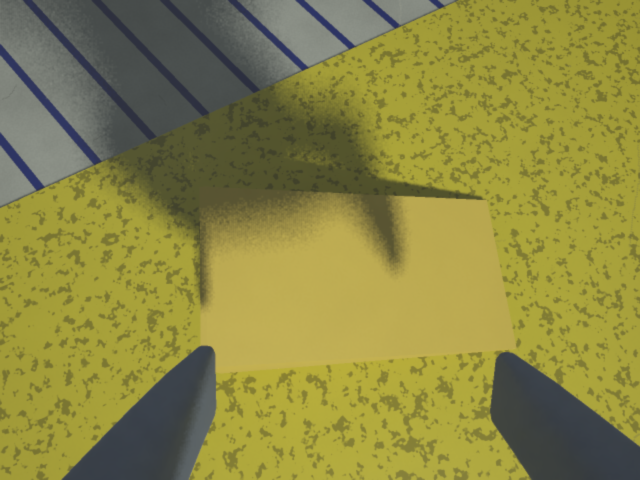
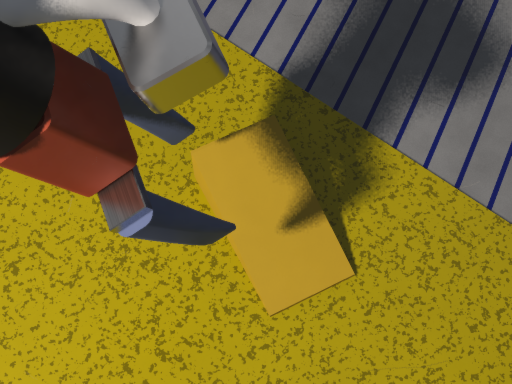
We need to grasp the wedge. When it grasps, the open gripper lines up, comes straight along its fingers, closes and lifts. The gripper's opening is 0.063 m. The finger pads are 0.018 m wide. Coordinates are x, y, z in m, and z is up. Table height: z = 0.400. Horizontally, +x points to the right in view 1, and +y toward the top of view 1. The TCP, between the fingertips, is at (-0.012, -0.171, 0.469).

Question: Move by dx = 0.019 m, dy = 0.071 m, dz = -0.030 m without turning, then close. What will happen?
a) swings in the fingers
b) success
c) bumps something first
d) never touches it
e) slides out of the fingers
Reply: d

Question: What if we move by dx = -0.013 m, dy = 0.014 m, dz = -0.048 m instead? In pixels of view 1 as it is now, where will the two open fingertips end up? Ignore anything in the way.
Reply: (207, 341) and (398, 345)

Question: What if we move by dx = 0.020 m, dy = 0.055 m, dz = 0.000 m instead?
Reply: (307, 160) and (546, 166)

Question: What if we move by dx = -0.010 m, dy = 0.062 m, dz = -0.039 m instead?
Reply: (219, 196) and (403, 200)

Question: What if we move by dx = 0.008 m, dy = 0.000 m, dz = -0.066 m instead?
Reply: (271, 386) and (447, 390)
